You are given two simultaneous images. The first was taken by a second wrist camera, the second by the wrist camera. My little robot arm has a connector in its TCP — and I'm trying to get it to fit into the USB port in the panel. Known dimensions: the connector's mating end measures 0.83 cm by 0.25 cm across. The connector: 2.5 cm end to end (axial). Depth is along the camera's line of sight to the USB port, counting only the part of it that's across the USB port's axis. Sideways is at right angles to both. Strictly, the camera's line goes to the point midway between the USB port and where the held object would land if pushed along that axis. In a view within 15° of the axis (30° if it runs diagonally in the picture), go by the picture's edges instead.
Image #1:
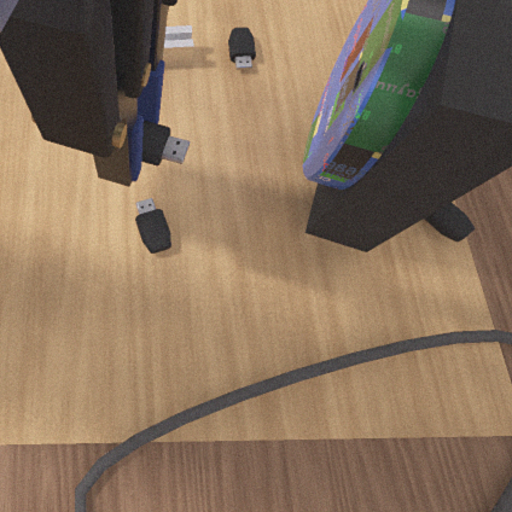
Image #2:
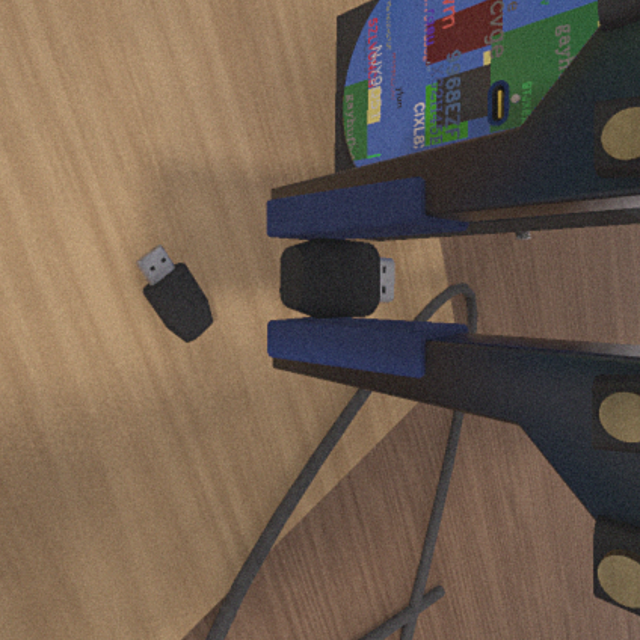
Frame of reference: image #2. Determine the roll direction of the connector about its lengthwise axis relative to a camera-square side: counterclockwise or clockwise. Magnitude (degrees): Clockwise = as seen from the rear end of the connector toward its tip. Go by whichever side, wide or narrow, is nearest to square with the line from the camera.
2° counterclockwise
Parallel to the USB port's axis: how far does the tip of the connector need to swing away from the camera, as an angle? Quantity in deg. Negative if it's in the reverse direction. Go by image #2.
2
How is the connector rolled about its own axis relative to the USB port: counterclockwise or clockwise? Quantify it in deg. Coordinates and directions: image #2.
0°
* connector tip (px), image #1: (186, 152)
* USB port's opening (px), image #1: (358, 76)
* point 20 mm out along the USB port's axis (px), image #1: (297, 60)
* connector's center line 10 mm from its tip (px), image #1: (155, 144)
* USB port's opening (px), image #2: (498, 103)
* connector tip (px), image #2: (389, 280)
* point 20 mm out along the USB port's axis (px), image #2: (459, 78)
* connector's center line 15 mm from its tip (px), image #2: (334, 278)
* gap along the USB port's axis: 43.8 mm
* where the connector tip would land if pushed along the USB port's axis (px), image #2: (492, 284)
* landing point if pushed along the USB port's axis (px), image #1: (328, 195)
